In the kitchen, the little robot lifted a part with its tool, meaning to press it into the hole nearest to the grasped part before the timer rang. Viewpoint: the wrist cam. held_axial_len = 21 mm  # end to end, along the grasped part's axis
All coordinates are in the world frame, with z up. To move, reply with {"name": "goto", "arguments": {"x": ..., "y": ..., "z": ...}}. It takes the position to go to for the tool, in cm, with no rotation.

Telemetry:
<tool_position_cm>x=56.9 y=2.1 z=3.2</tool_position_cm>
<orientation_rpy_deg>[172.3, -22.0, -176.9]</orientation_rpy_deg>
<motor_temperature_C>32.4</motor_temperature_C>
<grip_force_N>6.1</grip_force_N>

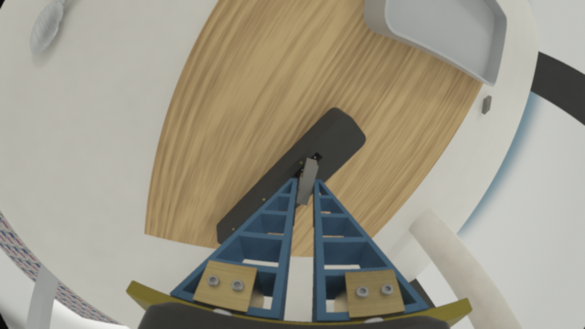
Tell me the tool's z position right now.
3.2 cm
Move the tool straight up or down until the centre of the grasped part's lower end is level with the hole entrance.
{"name": "goto", "arguments": {"x": 56.9, "y": 2.1, "z": 2.8}}
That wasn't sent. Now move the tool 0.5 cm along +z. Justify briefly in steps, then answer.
Now at x=56.9 y=2.1 z=3.2
Move by x=0.0 y=0.0 z=0.5
x: 56.9 + 0.0 = 56.9
y: 2.1 + 0.0 = 2.1
z: 3.2 + 0.5 = 3.7
=> {"name": "goto", "arguments": {"x": 56.9, "y": 2.1, "z": 3.7}}
